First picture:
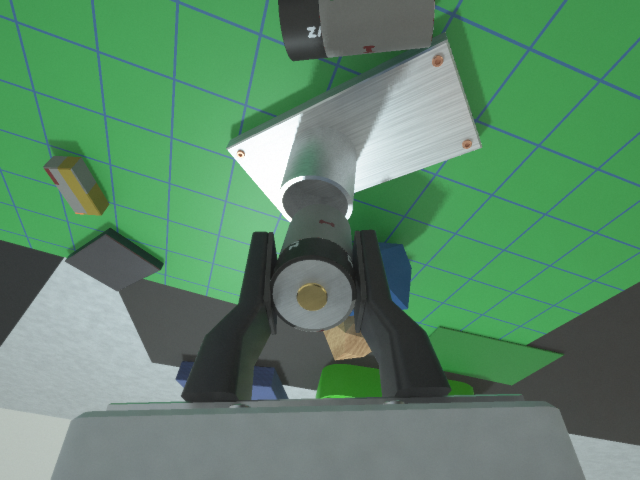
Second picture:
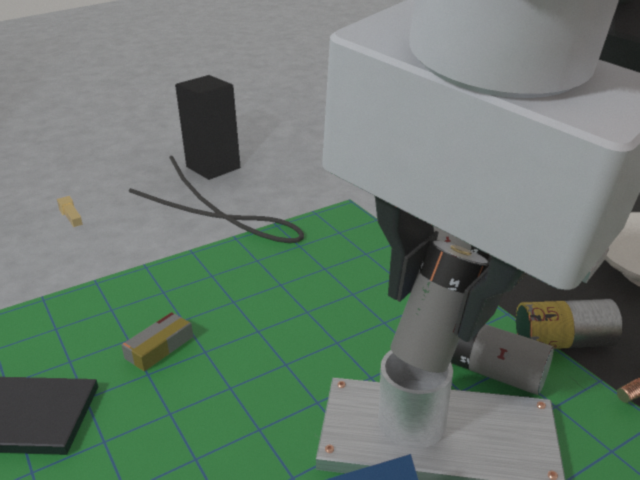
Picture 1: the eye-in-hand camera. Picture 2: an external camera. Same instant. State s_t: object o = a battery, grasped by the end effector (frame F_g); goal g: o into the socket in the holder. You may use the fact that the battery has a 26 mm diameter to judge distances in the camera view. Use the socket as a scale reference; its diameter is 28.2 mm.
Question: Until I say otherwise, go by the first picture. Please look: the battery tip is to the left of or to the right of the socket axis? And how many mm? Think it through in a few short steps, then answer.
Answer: Tip at (319, 233), socket at (314, 205)
Gap along the axis ≈ 11.4 mm
Pushed straight in, it lands at (322, 214)
Its miss has a component of 9.1 px right
Scale that way ≈ 2.33 px/mm
Offset = 9.1 / 2.33 = 3.9 mm
Answer: right, 3.9 mm
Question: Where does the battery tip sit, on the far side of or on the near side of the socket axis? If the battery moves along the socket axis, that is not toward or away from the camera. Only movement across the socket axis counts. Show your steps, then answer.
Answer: The first picture: tip at (319, 233), socket at (314, 205)
The second picture: tip at (418, 357), socket at (416, 367)
Let g be the gap along the axis, d the offset away from the first picture's camera, and s the offset to the right in the first picture
s ≈ 3.9 mm
In the first picture it looks 11.2 mm out along the axis: 0.69 g + 0.72 d - 0.01 s = 11.2
In the second picture it looks 4.3 mm out along the axis: 0.74 g - 0.55 d - 0.4 s = 4.3
Solving: g = 11.4 mm, d = 4.7 mm
Answer: far side
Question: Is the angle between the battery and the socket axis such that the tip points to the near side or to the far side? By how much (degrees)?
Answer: far side, 26°
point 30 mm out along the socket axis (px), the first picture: (304, 260)
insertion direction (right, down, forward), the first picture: [0.12, -0.74, 0.66]
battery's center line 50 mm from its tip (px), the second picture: (460, 251)
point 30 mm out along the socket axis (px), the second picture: (421, 315)
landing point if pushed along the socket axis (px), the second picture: (416, 377)
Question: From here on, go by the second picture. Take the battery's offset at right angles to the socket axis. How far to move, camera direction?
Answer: 6.0 mm away from the camera.
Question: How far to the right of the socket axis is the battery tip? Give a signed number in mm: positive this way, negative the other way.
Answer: 0.4
